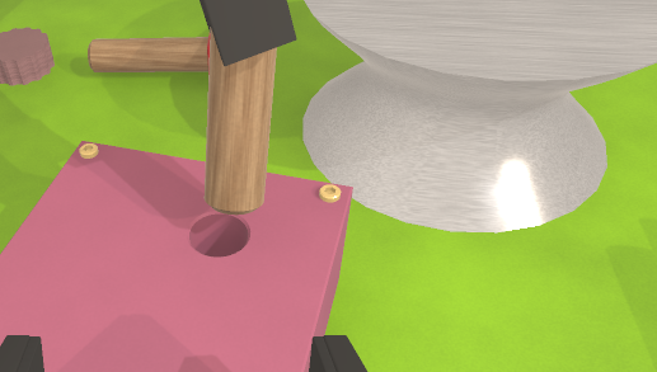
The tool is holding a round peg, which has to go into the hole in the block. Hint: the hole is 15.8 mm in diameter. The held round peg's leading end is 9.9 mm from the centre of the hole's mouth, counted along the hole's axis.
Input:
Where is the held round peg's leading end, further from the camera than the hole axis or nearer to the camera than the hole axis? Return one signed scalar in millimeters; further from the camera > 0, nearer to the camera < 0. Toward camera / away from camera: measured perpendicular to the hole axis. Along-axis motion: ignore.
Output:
0.1
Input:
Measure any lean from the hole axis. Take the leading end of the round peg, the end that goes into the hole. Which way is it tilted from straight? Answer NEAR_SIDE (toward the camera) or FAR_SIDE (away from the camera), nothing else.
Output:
NEAR_SIDE
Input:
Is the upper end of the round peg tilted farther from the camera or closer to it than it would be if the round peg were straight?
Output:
farther
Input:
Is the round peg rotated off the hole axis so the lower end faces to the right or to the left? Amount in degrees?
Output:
Left, 5°
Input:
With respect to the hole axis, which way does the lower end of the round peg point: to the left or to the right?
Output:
Left
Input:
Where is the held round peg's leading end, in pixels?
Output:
(233, 205)
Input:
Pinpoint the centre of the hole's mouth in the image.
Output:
(218, 233)
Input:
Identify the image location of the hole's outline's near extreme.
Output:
(219, 255)
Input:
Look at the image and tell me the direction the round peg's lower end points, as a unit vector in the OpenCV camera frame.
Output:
[-0.01, 0.89, 0.45]
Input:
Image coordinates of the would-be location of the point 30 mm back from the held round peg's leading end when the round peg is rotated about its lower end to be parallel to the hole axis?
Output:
(230, 107)
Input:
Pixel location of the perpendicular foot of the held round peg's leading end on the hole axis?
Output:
(216, 206)
